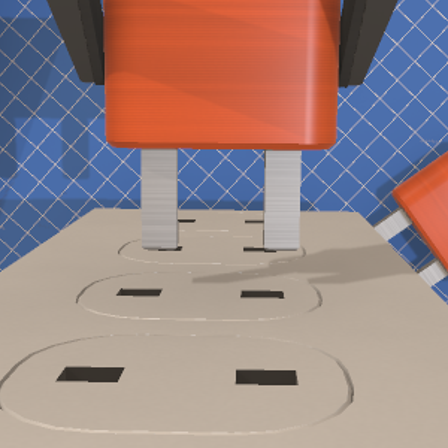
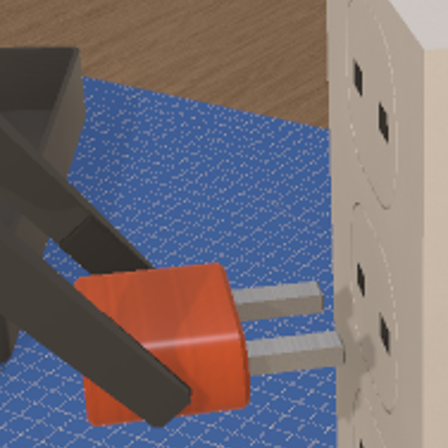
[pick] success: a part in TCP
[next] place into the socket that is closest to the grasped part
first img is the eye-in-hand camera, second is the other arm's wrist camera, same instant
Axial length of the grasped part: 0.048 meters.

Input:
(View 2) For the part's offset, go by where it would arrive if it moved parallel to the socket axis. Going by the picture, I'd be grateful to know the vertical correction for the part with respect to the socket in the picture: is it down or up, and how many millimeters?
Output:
Up, 2.0 mm
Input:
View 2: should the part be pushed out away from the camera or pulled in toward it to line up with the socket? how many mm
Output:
pulled in toward the camera, 4.9 mm
